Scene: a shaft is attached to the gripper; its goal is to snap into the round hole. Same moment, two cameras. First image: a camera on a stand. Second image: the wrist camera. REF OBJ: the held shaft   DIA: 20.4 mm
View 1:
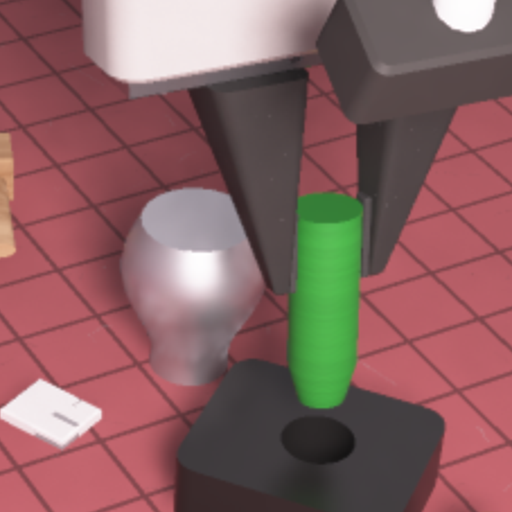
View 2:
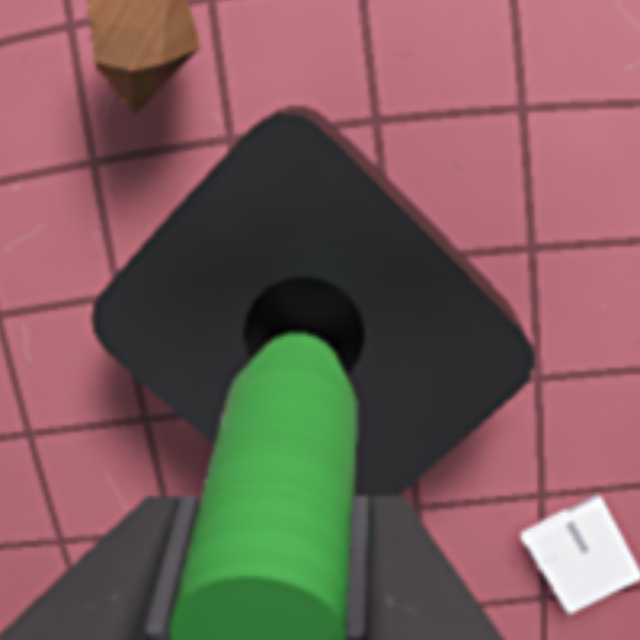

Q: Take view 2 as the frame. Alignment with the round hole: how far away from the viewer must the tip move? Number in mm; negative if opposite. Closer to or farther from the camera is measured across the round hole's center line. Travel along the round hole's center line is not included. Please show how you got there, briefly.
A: View 2: tip at (298, 370), round hole at (303, 335)
View 1: tip at (320, 396), round hole at (318, 439)
Let g be the gap along the axis, d the offset away from view 2's camera, and s the offset to the right in view 2
s ≈ 0.4 mm
In view 2 it looks 6.0 mm out along the axis: 0.32 g + 0.95 d = 6.0
In view 1 it looks 12.7 mm out along the axis: 0.77 g + 0.62 d - 0.18 s = 12.7
Solving: g = 15.8 mm, d = 1.0 mm
So: -1.0
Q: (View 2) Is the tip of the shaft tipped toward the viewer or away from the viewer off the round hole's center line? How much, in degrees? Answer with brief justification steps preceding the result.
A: If it were straight, the shaft would be seen about 21° from end-on
It's seen about 31° from end-on
Its tail end leans 31 - 21 = 10° away from the viewer, so its tip points toward the viewer
So: toward, 10°
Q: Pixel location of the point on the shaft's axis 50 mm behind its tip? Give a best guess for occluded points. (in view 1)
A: (325, 241)
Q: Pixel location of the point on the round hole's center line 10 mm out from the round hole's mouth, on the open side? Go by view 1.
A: (321, 413)
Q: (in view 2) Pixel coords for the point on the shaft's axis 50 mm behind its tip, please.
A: (266, 578)
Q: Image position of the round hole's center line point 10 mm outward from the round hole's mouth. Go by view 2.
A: (299, 353)
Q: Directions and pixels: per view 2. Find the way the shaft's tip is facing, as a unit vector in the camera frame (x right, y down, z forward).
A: [0.00, -0.61, 0.80]
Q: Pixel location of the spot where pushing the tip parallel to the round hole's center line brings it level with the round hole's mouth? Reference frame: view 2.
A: (304, 340)
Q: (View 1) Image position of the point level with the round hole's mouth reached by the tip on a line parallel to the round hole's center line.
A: (316, 437)
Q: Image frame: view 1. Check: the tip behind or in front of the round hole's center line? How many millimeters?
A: behind, 0.9 mm
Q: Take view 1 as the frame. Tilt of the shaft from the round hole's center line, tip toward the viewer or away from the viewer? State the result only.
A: toward
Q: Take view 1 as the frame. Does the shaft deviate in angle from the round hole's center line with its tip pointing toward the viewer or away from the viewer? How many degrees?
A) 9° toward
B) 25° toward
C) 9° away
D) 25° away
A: A
